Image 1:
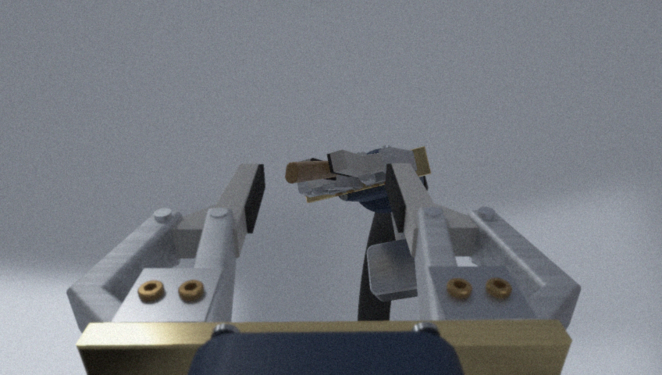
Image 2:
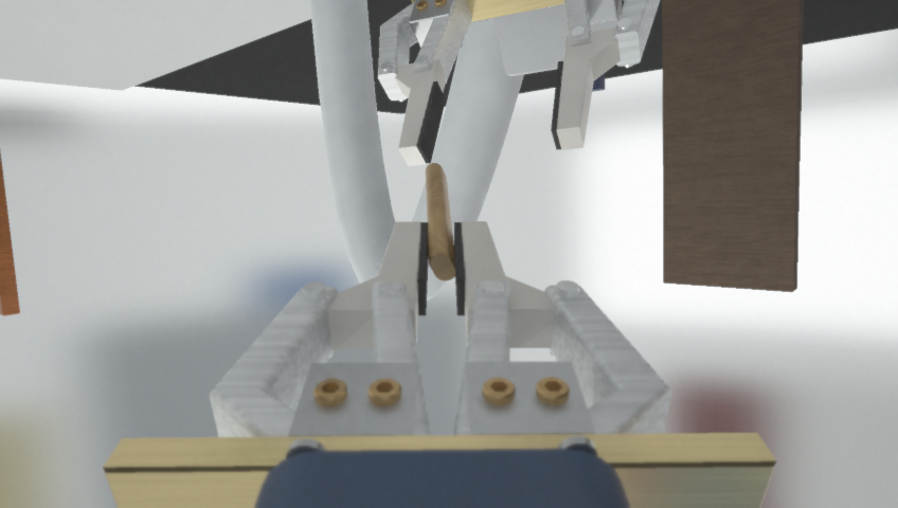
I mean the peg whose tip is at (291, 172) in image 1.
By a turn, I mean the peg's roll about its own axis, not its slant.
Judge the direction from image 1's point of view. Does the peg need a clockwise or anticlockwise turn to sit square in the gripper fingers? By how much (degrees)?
23° anticlockwise
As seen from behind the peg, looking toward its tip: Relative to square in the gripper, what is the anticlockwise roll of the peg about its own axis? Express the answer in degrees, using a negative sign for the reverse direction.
+23
